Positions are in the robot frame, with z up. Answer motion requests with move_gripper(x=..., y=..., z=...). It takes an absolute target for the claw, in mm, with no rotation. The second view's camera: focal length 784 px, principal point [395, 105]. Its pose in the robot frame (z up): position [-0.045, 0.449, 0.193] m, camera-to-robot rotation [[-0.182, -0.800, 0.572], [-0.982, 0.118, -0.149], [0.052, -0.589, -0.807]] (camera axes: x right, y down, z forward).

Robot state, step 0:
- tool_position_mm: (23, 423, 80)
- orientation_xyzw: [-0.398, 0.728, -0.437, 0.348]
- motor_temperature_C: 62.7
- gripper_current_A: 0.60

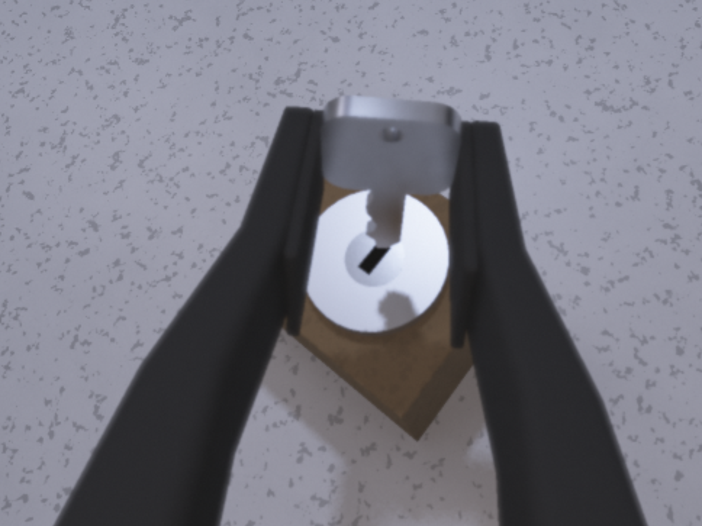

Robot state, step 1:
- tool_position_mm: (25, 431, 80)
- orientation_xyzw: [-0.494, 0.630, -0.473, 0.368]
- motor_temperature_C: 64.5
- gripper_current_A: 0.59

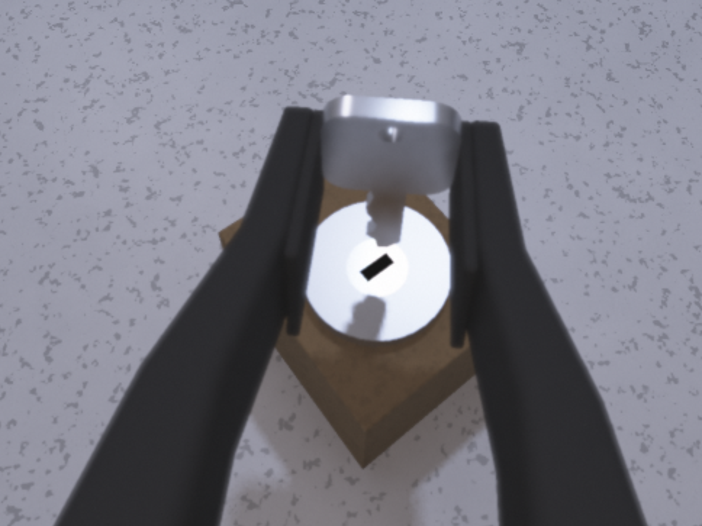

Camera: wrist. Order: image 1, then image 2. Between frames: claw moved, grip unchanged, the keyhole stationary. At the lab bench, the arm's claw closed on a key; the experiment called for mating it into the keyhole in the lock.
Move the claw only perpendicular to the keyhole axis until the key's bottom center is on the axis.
move_gripper(x=26, y=431, z=80)
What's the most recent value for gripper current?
0.59 A
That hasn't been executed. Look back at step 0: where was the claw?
(23, 423, 80)
